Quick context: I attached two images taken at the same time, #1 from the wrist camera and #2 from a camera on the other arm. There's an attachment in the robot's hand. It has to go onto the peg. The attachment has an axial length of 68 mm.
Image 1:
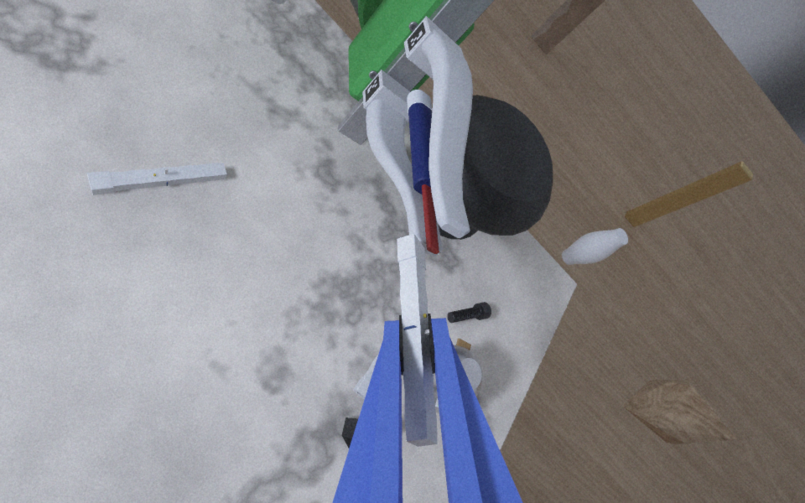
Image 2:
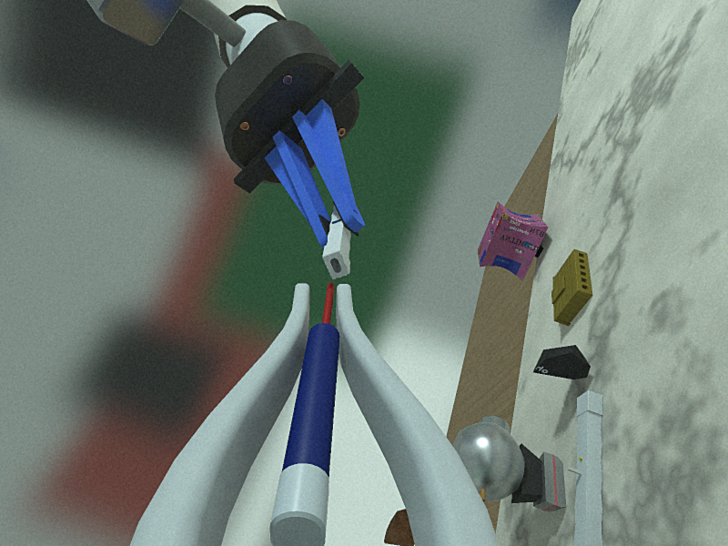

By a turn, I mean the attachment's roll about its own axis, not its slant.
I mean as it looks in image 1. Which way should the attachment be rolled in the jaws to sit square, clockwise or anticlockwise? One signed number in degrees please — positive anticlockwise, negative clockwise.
-22
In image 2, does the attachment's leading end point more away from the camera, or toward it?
toward
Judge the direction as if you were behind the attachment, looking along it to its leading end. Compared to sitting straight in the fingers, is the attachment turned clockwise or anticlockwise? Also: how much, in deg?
anticlockwise, 22°
